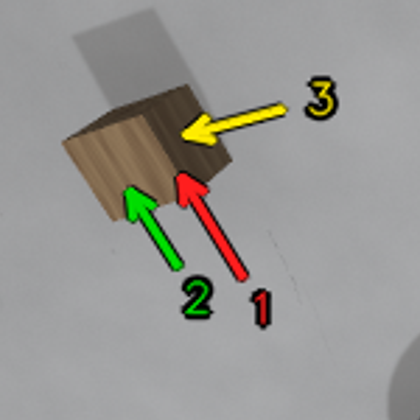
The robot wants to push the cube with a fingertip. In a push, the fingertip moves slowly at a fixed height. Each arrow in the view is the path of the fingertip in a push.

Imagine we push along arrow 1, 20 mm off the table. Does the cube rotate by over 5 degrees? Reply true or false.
true
